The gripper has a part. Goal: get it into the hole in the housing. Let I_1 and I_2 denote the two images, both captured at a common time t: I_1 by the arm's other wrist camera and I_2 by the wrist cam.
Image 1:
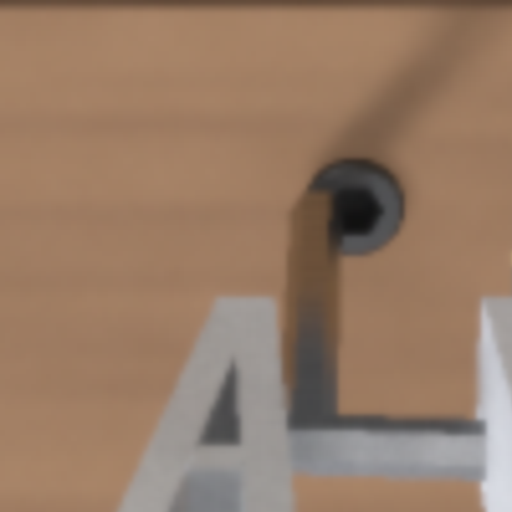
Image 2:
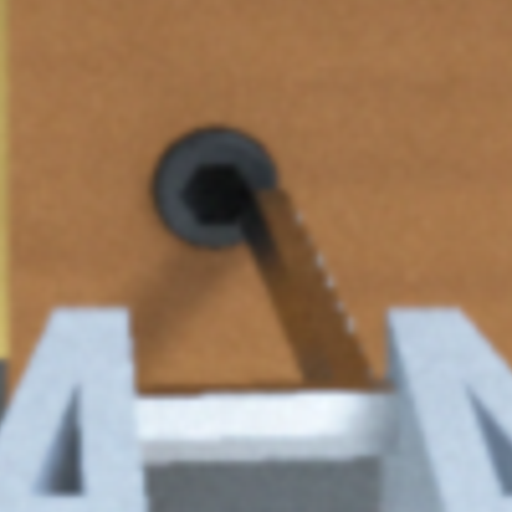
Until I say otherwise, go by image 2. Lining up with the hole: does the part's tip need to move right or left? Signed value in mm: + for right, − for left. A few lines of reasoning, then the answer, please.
Tip at [267, 215], hole at [216, 194]
Gap along the axis ≈ 1.4 mm
Pushed straight in, it lands at [266, 206]
Its miss has a component of 47.0 px right
Scale that way ≈ 16.81 px/mm
Offset = 47.0 / 16.81 = 2.8 mm
Answer: -2.8
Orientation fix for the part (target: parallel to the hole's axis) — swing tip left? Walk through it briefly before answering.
Tip at [267, 215]
30 mm back along its center line: [348, 398]
If it were straight, that would be at [309, 442]
The difference has a component of 46.3 px right
At about 19.55 px/mm, that's 46.3 / 19.55 = 2.4 mm
Its tail end leans asin(2.4 / 30) = 5° that way, so its tip points left
Answer: no
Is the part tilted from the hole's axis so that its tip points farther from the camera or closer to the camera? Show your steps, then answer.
If it were straight, the part would be seen about 23° from end-on
It's seen about 20° from end-on
Its tail end leans 23 - 20 = 3° closer to the camera, so its tip points farther from the camera
Answer: farther
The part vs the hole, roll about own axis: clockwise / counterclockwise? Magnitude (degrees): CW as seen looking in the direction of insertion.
0°
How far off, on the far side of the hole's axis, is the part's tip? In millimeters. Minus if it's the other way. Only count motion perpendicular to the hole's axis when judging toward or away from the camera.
+1.3
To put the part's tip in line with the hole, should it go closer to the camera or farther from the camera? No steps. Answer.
closer
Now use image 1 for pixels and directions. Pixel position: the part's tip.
[316, 209]
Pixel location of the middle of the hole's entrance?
[355, 211]
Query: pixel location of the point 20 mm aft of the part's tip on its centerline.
[310, 344]
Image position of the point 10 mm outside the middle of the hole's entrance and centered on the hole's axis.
[363, 265]
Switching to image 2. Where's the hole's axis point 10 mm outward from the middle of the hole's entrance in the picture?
[226, 261]
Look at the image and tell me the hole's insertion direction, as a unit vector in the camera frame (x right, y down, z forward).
[0.00, -0.33, 0.94]
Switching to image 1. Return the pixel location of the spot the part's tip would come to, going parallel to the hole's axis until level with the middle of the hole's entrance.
[315, 202]
